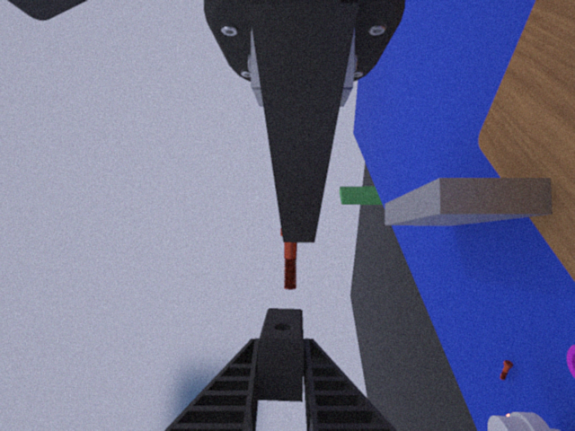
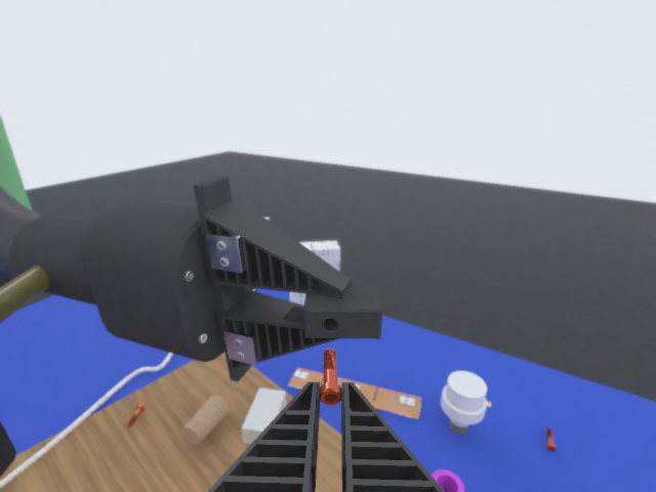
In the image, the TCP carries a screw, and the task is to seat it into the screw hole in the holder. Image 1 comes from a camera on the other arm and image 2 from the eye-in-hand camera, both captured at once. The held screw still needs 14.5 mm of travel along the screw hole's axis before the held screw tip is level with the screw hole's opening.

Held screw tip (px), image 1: (290, 288)
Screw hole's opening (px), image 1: (283, 326)
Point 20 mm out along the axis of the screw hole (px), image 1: (283, 273)
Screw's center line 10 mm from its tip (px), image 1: (290, 261)
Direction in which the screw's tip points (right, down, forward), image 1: [-0.01, 1.00, 0.02]
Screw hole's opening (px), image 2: (330, 325)
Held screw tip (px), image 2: (329, 352)
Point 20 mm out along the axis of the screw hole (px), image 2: (329, 357)
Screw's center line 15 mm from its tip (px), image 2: (330, 381)
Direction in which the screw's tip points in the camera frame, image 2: [-0.01, -0.41, 0.91]
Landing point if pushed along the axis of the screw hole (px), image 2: (330, 330)
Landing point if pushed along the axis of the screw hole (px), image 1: (289, 327)
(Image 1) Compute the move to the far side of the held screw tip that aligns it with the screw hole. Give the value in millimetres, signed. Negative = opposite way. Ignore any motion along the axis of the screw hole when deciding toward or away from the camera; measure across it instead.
0.1
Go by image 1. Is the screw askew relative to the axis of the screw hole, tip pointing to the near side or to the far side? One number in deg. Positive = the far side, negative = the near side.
-2
